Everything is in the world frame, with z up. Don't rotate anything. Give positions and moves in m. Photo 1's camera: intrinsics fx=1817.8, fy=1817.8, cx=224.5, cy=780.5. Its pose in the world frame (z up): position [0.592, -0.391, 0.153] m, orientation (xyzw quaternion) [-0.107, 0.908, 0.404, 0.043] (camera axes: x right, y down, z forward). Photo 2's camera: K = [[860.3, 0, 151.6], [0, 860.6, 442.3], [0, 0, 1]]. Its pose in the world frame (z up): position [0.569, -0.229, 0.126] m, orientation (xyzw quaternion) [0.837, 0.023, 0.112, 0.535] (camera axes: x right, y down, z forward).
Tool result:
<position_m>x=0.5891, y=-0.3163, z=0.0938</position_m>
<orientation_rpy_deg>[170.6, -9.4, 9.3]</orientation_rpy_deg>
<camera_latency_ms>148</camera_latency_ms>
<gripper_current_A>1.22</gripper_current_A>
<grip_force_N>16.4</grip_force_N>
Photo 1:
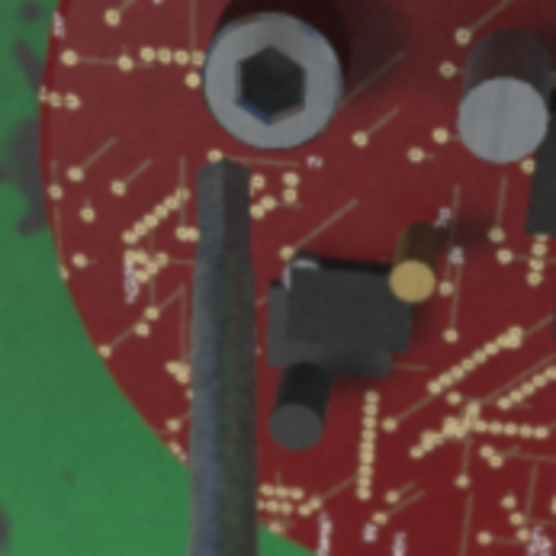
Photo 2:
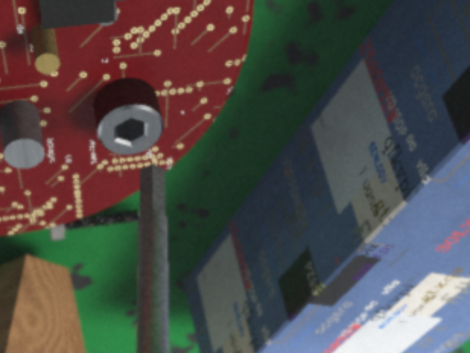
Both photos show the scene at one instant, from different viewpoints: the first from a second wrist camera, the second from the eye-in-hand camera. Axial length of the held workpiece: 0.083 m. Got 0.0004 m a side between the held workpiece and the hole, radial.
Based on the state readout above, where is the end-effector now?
x=0.5891, y=-0.3163, z=0.0938

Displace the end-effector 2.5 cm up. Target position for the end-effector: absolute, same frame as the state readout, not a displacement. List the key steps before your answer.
Now at x=0.5891, y=-0.3163, z=0.0938
Move by x=0.0000, y=0.0000, z=0.0250
x: 0.5891 + 0.0000 = 0.5891
y: -0.3163 + 0.0000 = -0.3163
z: 0.0938 + 0.0250 = 0.1188
Answer: x=0.5891, y=-0.3163, z=0.1188
